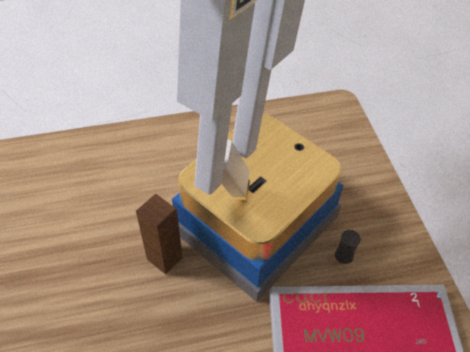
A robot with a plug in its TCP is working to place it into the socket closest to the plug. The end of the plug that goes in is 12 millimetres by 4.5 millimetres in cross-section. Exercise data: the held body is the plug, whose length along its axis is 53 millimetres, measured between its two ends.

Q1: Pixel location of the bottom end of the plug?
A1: (244,190)
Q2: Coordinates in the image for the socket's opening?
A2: (256,184)
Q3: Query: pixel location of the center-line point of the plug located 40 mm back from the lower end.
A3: (227,163)
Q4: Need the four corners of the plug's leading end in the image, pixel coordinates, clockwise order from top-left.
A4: (242,180), (250,180), (247,200), (239,199)
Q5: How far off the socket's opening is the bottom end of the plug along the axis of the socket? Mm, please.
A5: 3.7 mm
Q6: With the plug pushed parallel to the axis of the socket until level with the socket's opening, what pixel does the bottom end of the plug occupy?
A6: (244,193)
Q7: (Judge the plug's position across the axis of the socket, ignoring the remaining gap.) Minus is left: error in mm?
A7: -6.7 mm
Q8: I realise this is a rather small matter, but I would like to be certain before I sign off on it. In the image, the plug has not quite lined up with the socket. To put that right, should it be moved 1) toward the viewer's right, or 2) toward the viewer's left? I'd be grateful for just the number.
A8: 1
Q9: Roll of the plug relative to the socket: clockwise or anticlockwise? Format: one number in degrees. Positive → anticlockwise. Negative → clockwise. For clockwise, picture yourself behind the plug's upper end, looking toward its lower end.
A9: 30
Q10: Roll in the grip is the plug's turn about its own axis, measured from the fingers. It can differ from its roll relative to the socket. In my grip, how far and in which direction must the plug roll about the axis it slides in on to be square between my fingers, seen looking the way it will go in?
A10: 21° clockwise
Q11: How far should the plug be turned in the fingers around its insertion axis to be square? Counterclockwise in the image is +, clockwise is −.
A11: -21°
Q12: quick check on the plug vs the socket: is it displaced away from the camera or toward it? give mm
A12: toward the camera, 7.3 mm
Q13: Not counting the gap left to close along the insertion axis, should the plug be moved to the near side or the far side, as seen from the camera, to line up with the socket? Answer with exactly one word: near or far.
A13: far
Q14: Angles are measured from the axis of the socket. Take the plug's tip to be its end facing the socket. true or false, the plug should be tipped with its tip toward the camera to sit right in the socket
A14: true
